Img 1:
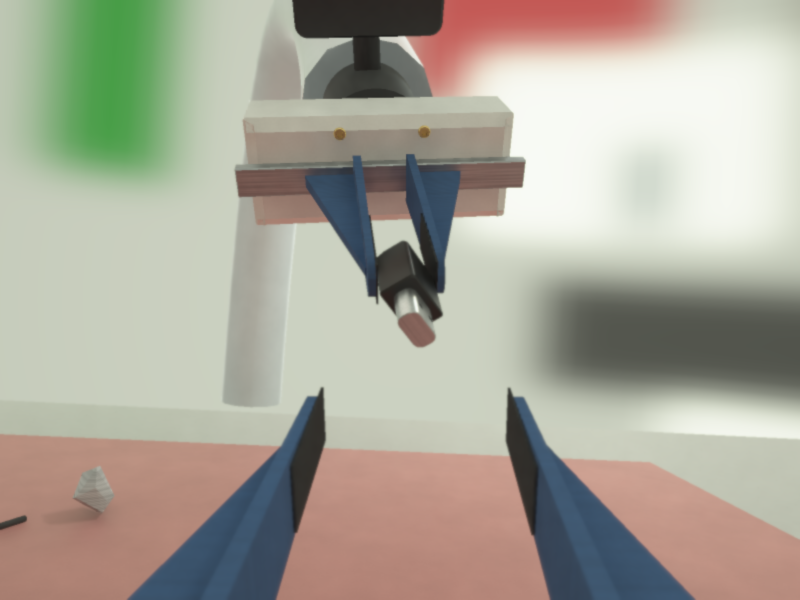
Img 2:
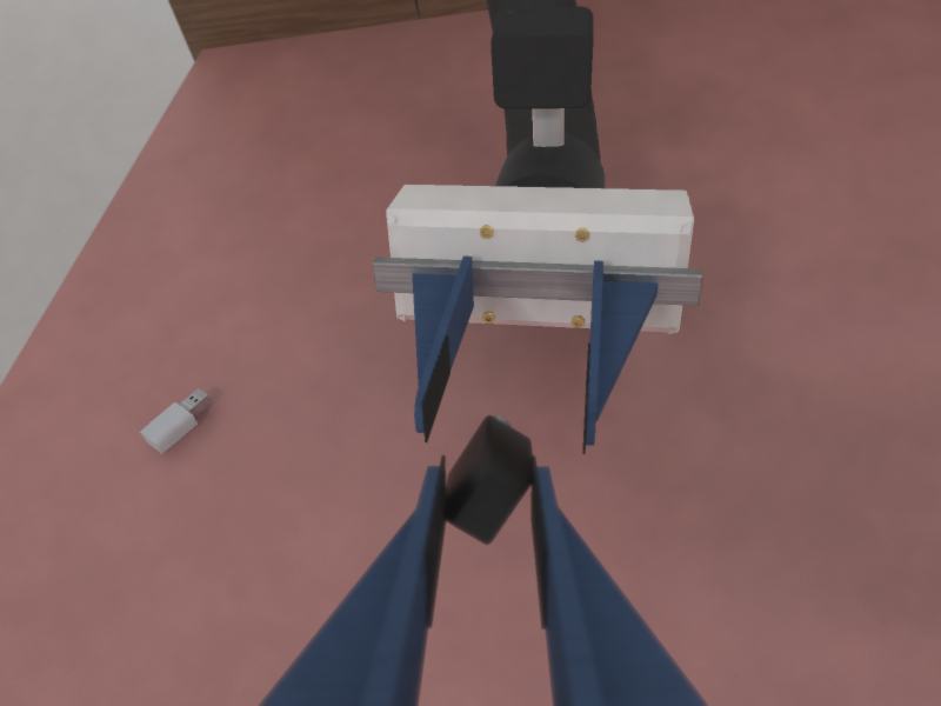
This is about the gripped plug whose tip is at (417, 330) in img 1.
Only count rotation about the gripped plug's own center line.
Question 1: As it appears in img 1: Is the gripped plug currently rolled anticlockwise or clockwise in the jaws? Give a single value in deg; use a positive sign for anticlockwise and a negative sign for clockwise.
+32.0
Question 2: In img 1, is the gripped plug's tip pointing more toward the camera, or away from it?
Toward
